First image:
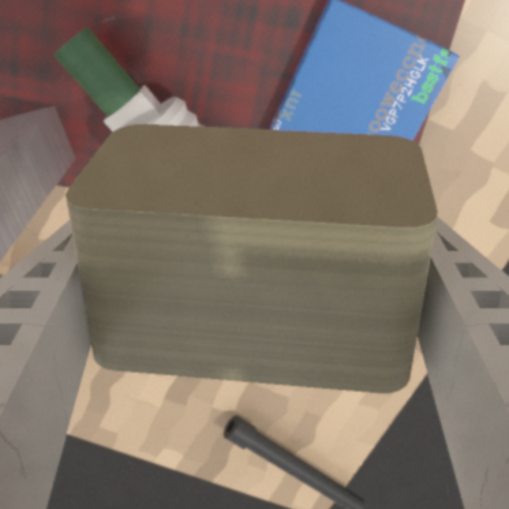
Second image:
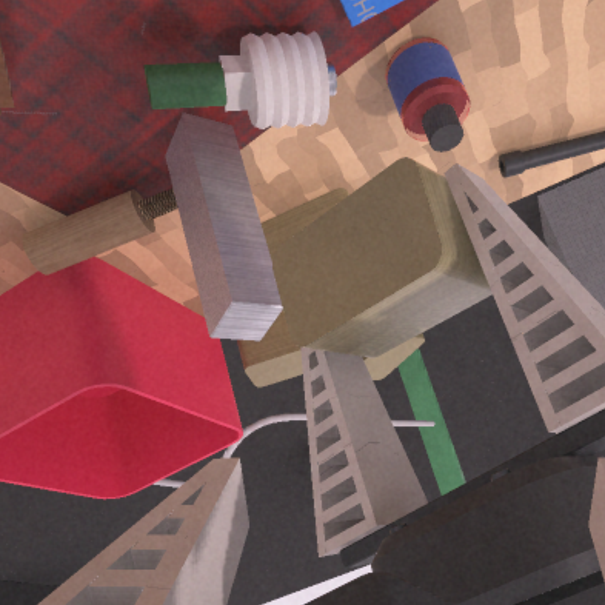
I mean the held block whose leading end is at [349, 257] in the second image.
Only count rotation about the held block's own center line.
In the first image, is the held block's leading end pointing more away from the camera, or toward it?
toward
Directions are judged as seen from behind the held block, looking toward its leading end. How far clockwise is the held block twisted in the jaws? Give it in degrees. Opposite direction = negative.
-7
